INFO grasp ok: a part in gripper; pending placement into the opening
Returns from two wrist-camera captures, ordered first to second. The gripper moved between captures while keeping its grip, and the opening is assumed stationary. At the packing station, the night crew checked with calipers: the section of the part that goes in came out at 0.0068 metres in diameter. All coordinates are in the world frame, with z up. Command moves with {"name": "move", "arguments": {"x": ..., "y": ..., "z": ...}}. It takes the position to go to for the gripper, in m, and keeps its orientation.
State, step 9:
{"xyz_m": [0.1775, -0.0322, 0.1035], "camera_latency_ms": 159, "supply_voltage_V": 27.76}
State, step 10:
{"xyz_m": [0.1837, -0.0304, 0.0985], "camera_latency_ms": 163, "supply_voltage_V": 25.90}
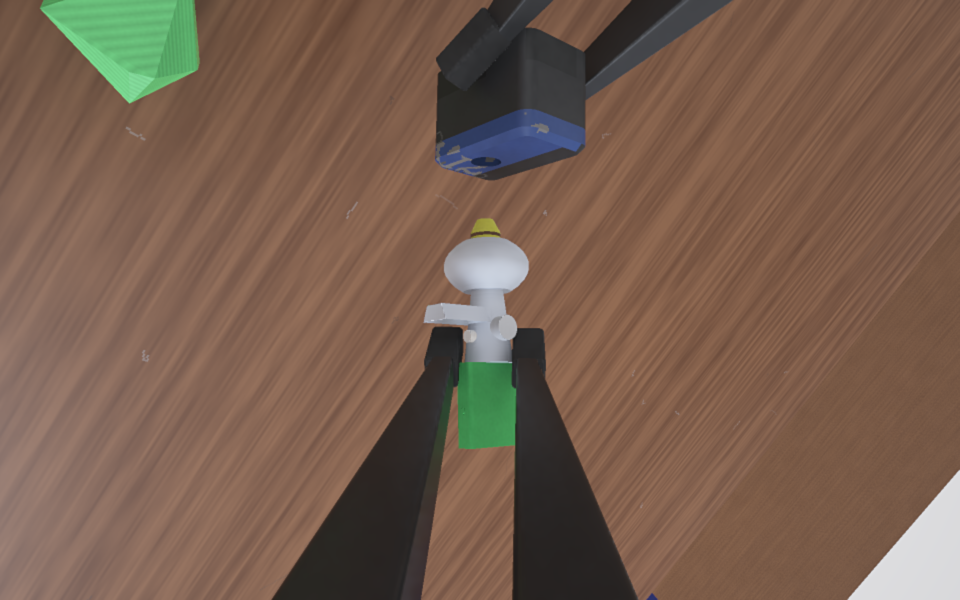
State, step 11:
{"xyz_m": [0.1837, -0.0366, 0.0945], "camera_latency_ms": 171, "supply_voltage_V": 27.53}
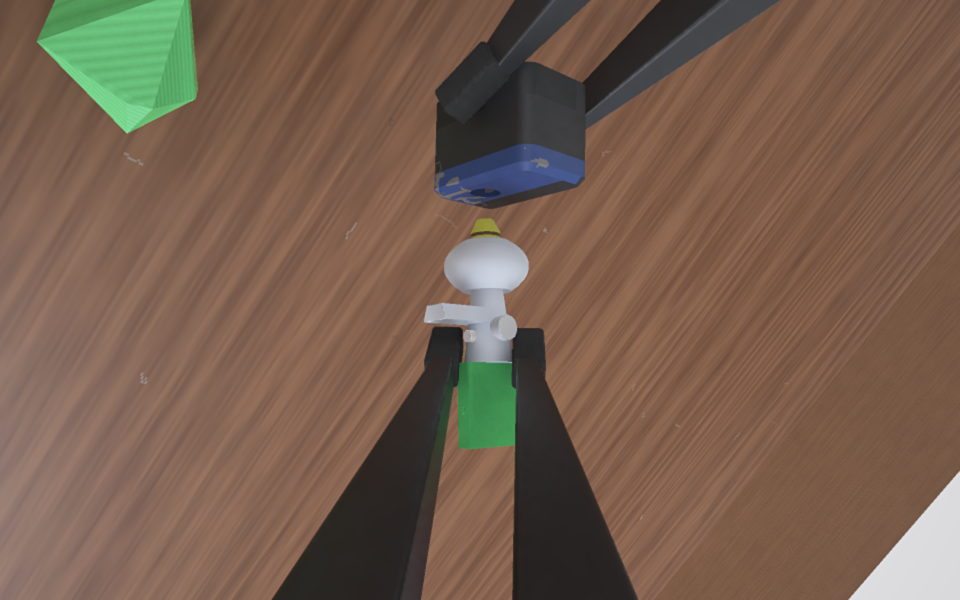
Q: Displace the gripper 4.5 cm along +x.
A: {"name": "move", "arguments": {"x": 0.2287, "y": -0.0366, "z": 0.0945}}
